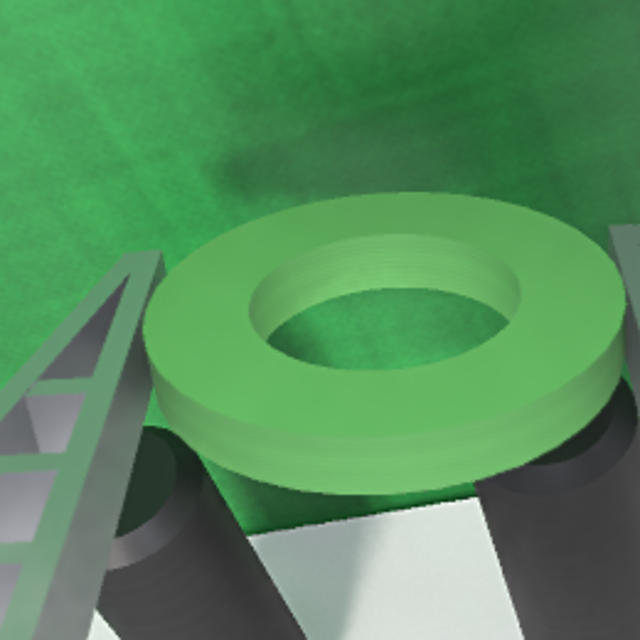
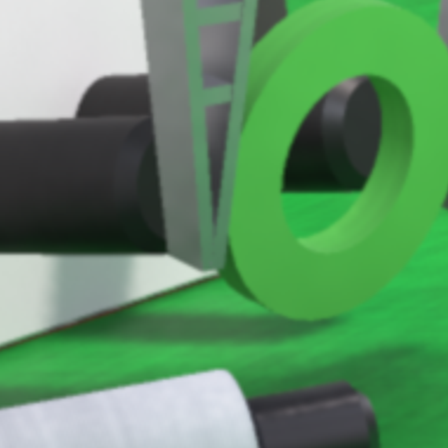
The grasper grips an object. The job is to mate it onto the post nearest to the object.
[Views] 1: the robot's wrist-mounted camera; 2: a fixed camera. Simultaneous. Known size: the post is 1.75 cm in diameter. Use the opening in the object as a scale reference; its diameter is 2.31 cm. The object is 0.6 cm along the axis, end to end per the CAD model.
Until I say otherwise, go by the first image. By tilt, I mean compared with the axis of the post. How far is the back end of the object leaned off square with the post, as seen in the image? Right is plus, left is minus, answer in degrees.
12°

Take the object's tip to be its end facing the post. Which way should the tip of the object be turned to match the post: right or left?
Right

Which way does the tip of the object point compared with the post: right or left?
Left

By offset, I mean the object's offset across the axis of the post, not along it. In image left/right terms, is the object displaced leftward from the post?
Yes

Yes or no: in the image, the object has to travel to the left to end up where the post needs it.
No

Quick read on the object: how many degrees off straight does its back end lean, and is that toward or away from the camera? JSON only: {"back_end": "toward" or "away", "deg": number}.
{"back_end": "away", "deg": 15}

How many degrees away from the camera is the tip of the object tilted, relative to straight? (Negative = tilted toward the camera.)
-15°

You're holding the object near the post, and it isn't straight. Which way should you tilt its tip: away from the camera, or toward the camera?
away
